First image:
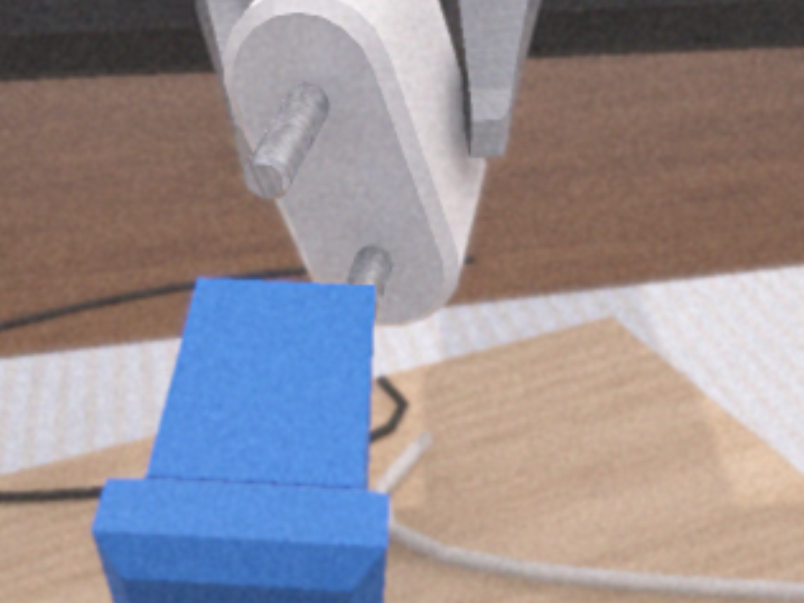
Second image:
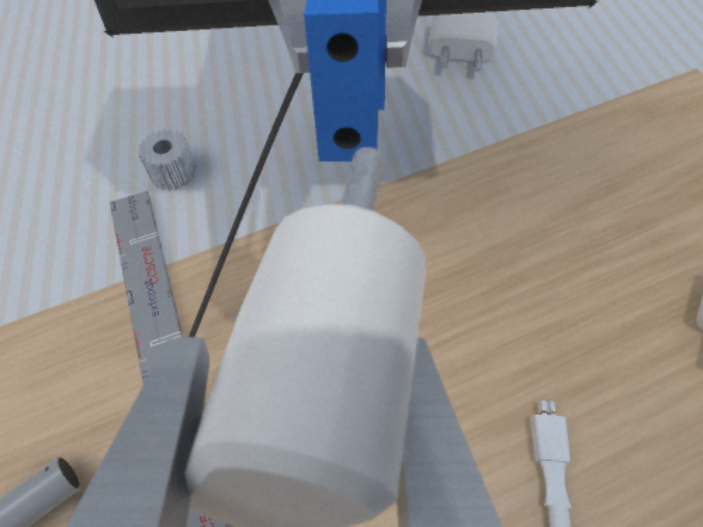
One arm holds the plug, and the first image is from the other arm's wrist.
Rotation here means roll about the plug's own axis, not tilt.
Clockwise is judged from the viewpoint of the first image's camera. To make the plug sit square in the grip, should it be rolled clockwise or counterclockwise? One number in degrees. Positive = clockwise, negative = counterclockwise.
19
